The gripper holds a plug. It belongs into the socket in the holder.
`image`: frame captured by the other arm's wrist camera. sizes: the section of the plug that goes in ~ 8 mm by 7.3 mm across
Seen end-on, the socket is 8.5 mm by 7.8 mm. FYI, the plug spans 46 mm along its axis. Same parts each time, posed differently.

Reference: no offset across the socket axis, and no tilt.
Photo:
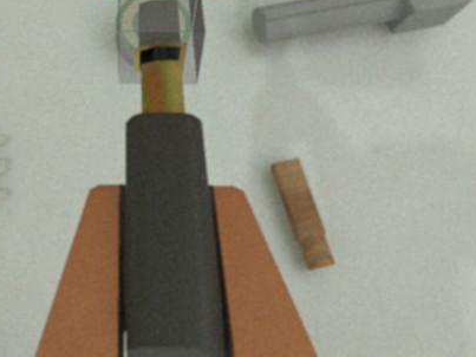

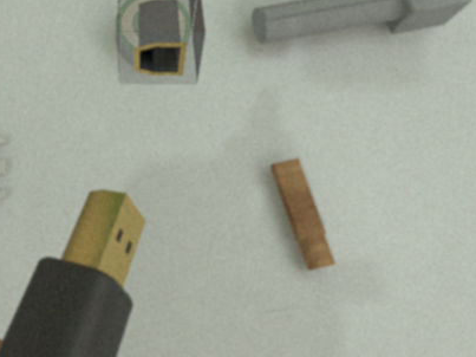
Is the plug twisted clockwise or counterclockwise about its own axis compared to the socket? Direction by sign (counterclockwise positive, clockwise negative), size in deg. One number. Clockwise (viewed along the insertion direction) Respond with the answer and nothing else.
24
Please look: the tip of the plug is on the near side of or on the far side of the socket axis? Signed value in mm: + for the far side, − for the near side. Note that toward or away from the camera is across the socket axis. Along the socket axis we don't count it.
-1.8
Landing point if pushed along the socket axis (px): (118, 54)
